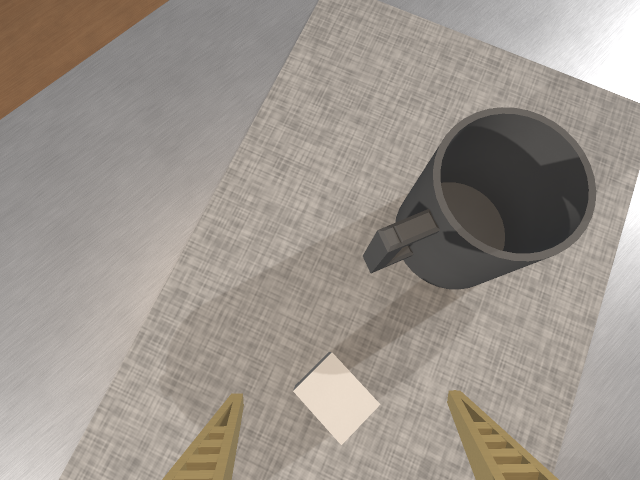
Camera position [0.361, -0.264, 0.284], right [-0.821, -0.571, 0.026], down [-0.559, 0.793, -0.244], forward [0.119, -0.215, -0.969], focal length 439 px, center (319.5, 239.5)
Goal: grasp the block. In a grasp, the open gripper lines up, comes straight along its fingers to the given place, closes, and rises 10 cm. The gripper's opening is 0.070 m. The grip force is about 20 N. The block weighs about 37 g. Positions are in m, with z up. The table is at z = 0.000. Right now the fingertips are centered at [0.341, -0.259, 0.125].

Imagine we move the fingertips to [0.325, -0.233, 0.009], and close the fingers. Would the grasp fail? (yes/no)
yes
